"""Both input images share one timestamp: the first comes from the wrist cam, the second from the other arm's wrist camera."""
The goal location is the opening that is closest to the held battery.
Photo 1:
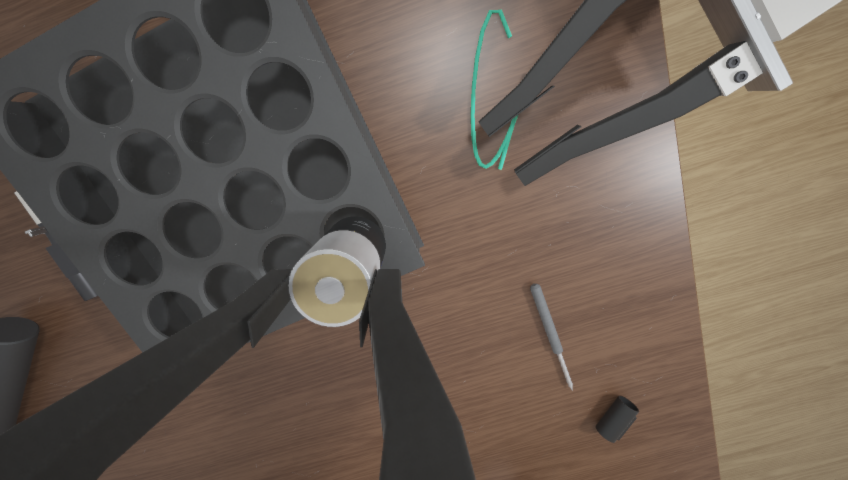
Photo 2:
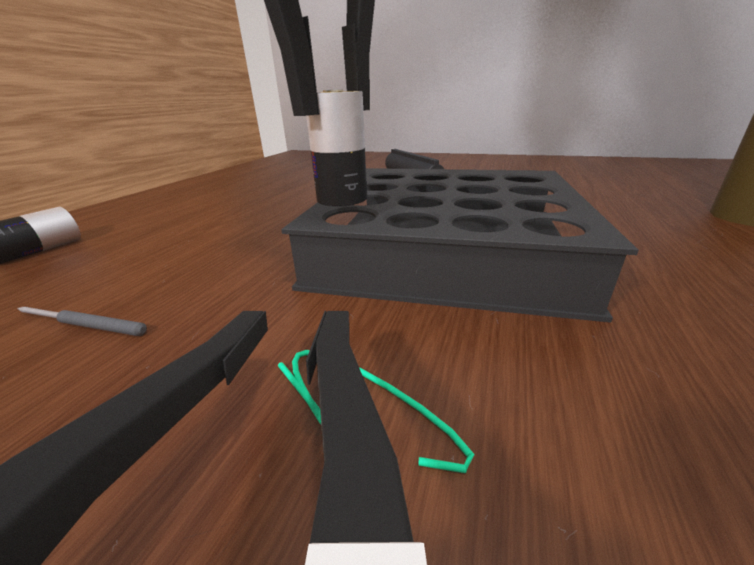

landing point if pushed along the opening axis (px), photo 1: (359, 239)
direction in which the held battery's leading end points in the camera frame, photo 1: [-0.01, -0.27, 0.96]
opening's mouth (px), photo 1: (351, 236)
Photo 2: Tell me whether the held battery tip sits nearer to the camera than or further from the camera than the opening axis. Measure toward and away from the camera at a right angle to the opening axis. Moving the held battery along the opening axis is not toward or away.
nearer
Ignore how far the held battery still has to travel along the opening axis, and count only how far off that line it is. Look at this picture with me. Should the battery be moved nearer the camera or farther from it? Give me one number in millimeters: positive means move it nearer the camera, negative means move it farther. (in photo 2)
-1.9 mm
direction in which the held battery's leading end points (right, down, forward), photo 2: [0.03, 0.87, 0.49]
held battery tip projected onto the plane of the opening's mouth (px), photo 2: (343, 216)
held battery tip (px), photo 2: (342, 199)
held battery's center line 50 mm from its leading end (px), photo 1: (336, 279)
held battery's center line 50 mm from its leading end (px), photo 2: (335, 113)
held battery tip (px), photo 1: (356, 245)
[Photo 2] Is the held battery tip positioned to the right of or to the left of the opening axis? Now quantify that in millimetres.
left, 4.6 mm
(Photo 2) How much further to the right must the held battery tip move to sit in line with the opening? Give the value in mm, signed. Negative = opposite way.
4.6
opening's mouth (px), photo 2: (350, 215)
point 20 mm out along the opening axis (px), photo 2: (348, 185)
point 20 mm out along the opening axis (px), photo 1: (345, 245)
